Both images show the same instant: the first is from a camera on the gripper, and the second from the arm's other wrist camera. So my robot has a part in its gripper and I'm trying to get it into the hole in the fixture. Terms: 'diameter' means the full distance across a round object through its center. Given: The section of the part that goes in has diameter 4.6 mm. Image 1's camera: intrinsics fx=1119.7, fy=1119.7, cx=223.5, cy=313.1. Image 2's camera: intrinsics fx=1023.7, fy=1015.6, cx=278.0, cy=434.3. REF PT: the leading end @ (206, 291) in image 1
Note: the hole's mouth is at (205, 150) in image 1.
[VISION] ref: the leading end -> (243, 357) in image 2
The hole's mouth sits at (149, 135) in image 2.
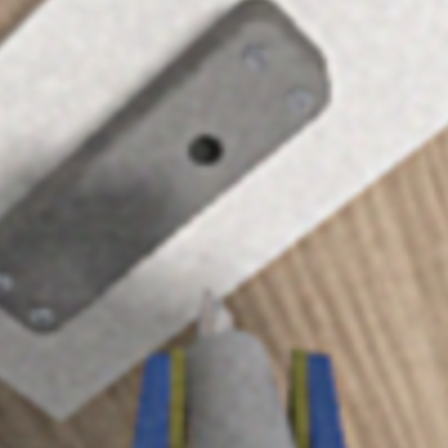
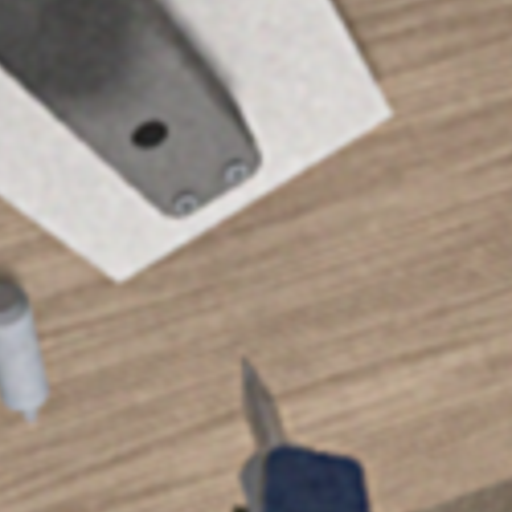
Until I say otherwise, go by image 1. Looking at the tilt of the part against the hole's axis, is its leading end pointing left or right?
Left
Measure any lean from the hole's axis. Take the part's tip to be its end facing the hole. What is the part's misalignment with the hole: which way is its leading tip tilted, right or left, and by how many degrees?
Left, 9 degrees
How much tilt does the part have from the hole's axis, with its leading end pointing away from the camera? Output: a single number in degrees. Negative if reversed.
0
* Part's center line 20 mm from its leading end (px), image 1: (229, 384)
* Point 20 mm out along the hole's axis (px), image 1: (203, 212)
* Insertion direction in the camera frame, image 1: [0.00, -0.59, 0.81]
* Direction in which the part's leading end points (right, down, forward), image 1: [-0.15, -0.59, 0.79]
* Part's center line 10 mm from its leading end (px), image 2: (264, 422)
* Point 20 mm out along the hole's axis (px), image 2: (190, 233)
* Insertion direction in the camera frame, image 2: [-0.35, -0.85, 0.40]
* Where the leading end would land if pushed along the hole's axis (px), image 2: (152, 138)
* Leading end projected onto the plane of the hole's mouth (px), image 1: (209, 147)
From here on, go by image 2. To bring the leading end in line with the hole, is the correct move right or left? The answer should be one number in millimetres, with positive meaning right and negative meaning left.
-0.2
